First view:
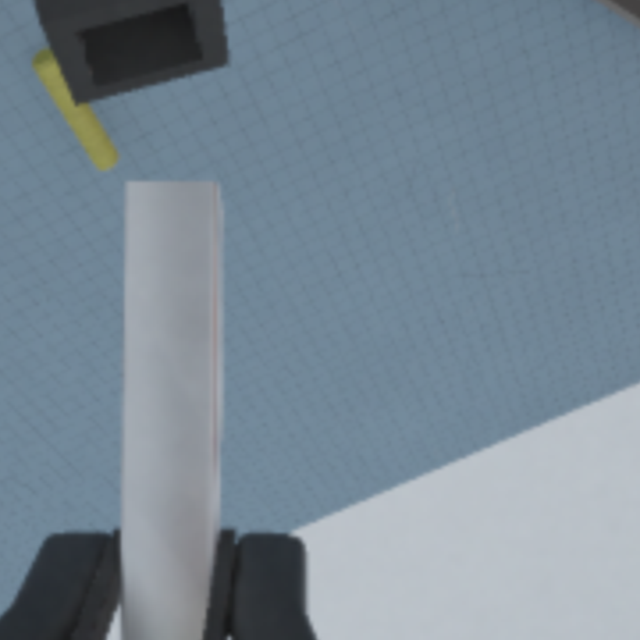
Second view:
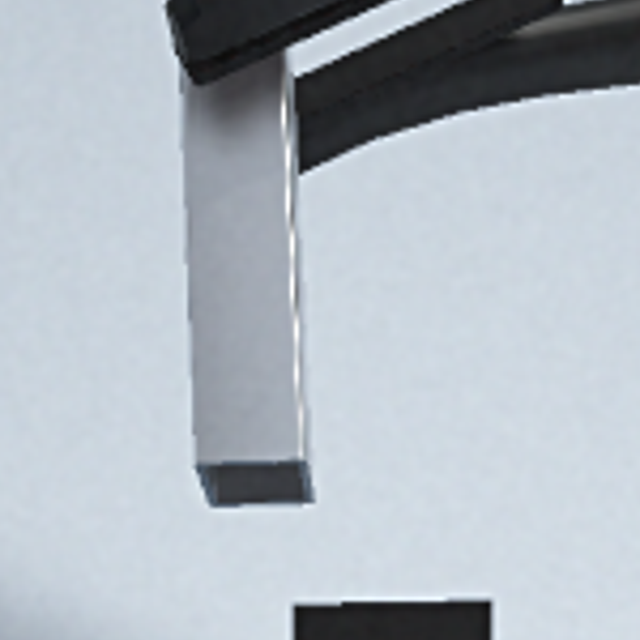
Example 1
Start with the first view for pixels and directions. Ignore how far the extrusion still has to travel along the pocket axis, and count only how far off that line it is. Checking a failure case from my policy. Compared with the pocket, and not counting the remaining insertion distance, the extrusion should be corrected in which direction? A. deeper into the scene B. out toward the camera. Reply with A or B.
B
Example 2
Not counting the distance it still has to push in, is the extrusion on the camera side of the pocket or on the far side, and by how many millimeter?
On the far side, 12.1 mm.
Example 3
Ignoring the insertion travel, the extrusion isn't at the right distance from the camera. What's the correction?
Bring it closer to the camera.
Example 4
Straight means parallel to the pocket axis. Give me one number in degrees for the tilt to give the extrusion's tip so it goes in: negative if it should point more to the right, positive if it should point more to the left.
+16°
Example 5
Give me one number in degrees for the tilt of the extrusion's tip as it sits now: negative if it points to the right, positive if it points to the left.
-16°
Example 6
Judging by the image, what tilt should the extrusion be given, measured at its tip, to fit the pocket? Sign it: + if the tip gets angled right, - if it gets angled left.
-16°
